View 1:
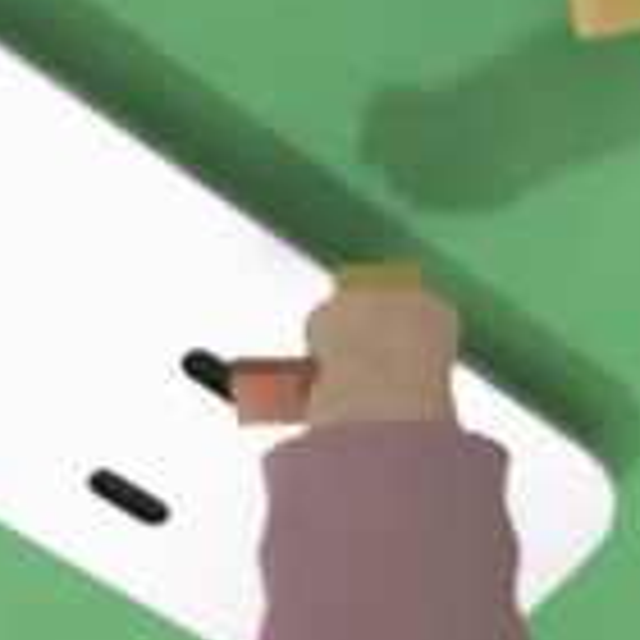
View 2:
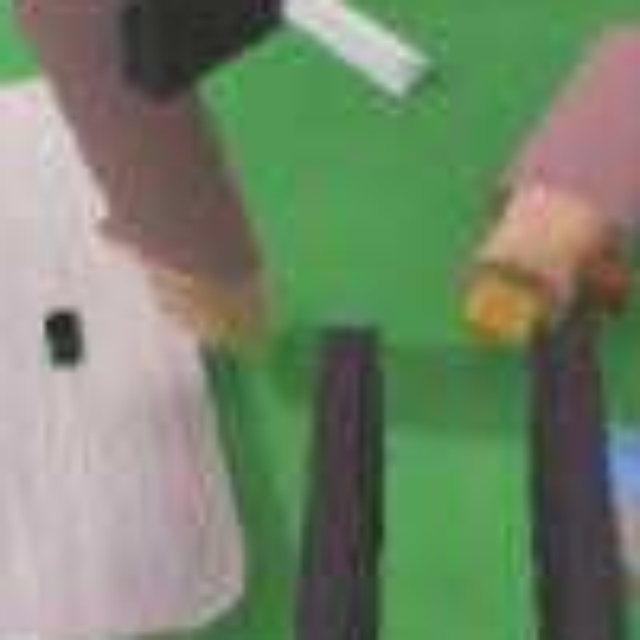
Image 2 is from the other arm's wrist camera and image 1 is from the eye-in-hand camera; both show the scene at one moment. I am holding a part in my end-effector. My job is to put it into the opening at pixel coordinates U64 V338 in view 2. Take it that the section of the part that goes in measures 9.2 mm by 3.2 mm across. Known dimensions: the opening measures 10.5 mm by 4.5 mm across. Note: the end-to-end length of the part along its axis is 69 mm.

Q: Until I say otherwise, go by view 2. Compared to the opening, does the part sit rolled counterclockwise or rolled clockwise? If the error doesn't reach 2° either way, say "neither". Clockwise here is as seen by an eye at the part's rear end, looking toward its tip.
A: counterclockwise

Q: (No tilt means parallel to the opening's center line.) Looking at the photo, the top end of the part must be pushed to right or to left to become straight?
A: right

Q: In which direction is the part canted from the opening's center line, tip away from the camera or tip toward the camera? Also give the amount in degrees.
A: away, 13°

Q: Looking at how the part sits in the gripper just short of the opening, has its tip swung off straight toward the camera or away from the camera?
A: Its tip has swung 13° away from the camera.

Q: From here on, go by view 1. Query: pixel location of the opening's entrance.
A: (224, 381)

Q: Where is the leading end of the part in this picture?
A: (378, 276)

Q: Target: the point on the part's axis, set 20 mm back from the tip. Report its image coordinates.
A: (383, 429)

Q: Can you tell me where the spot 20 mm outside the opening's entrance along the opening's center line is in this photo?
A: (199, 489)

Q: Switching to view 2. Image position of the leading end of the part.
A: (228, 331)

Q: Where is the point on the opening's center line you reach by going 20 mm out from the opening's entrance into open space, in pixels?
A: (41, 218)

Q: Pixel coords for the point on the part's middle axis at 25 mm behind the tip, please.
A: (179, 220)

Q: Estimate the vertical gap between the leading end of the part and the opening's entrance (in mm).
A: 1.9 mm

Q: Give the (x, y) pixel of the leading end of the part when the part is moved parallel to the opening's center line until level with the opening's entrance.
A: (229, 341)

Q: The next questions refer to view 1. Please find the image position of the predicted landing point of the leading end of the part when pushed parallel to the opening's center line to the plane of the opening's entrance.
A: (378, 267)

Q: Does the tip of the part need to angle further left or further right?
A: Further right

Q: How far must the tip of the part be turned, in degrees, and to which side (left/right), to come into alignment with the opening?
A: 5 degrees, right

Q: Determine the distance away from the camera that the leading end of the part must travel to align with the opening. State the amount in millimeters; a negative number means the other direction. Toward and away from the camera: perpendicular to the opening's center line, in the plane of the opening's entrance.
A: 15.4
